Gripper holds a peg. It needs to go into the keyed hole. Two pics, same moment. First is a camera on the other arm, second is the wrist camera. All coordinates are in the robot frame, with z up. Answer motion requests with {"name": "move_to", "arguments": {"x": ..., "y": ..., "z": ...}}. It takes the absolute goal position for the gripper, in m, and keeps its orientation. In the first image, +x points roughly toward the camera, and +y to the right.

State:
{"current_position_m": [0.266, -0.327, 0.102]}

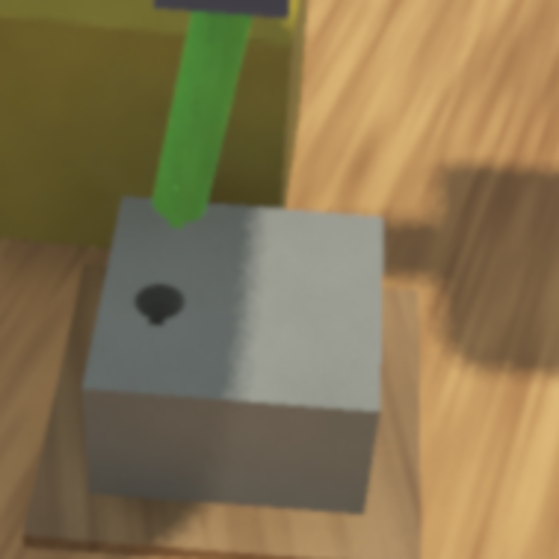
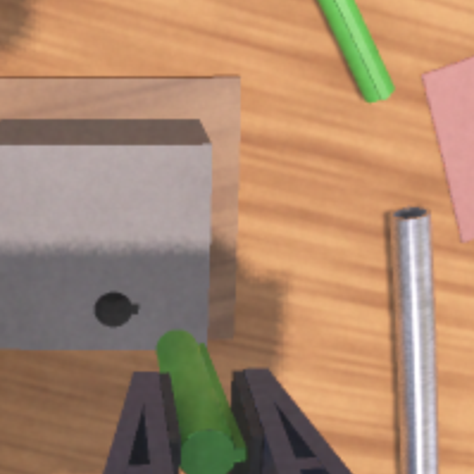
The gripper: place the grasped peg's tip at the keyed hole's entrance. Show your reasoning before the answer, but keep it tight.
Now at [0.266, -0.327, 0.102]
Move by [-0.012, -0.004, -0.031]
x: 0.266 - 0.012 = 0.254
y: -0.327 - 0.004 = -0.331
z: 0.102 - 0.031 = 0.071
So: {"name": "move_to", "arguments": {"x": 0.254, "y": -0.331, "z": 0.071}}
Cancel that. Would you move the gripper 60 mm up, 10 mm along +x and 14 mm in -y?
{"name": "move_to", "arguments": {"x": 0.276, "y": -0.341, "z": 0.162}}
